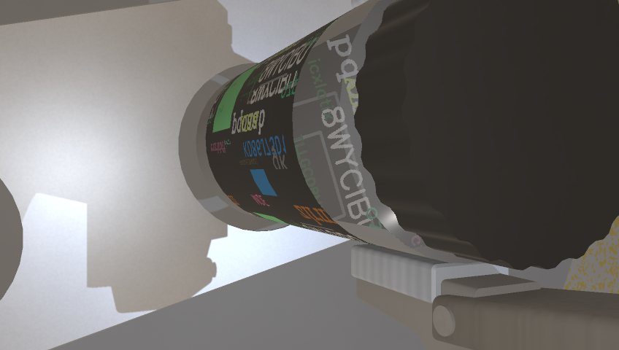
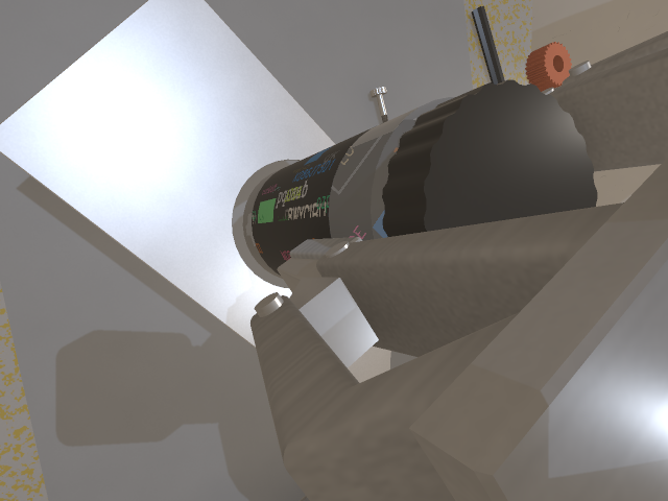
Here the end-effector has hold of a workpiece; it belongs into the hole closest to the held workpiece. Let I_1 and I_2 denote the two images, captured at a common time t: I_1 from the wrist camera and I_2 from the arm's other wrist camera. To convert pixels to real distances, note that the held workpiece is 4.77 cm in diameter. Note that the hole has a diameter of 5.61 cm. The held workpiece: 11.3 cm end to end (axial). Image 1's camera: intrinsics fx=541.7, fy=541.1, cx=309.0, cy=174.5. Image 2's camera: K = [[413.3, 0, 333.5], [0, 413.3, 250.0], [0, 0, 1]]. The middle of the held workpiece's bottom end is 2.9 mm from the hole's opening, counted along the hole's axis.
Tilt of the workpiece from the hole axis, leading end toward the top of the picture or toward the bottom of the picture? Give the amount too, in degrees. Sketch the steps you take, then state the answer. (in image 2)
Leading end at (297, 224)
50 mm back along its center line: (354, 220)
If it were straight, that would be at (353, 219)
The difference has a component of 0.3 px toward the bottom of the picture
At about 3.14 px/mm, that's 0.3 / 3.14 = 0.1 mm
Its tail end leans asin(0.1 / 50) = 0° that way
Final answer: 0°
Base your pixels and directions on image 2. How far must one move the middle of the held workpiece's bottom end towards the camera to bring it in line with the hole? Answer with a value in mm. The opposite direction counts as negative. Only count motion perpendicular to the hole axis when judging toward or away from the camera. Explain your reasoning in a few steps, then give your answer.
Image 2: leading end at (297, 224), hole at (296, 224)
Image 1: leading end at (267, 144), hole at (263, 147)
Let g be the gap along the axis, d the offset away from image 2's camera, and s the offset downward in image 2
s ≈ 0.1 mm
In image 2 it looks 0.2 mm out along the axis: 0.36 g + 0.93 d = 0.2
In image 1 it looks 1.4 mm out along the axis: 0.33 g - 0.56 d - 0.76 s = 1.4
Solving: g = 2.9 mm, d = -0.9 mm
Final answer: -0.9
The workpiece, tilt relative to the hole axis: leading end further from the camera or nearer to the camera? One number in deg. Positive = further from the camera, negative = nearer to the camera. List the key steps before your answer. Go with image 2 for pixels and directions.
If it were straight, the workpiece would be seen about 21° from end-on
It's seen about 21° from end-on
Its tail end leans 21 - 21 = 0°
Final answer: 0
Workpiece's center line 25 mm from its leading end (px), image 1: (296, 140)
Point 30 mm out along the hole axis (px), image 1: (298, 142)
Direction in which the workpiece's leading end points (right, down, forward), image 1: [-0.40, 0.00, 0.91]
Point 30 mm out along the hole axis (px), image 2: (325, 221)
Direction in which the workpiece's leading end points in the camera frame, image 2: [-0.45, -0.03, 0.90]
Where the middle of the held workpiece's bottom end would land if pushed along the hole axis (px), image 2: (294, 224)
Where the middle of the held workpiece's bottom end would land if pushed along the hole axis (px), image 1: (264, 144)
